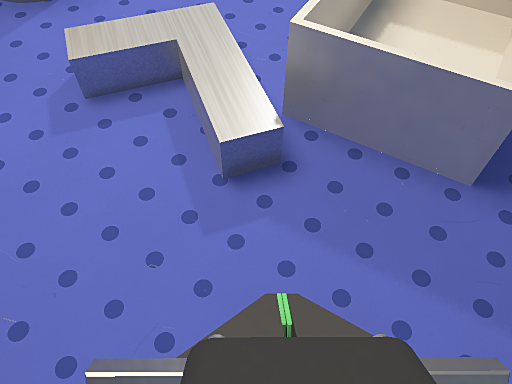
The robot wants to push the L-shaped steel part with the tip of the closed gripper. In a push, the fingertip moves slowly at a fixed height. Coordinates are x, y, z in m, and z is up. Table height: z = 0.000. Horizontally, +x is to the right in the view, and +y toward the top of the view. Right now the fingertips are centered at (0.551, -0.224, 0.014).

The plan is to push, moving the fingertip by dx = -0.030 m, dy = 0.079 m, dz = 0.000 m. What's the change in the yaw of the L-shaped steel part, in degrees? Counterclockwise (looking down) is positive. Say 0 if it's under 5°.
0

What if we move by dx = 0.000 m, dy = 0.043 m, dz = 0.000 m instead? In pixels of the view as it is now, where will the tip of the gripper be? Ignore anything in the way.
(277, 196)

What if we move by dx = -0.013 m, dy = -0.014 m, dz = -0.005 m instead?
(241, 349)
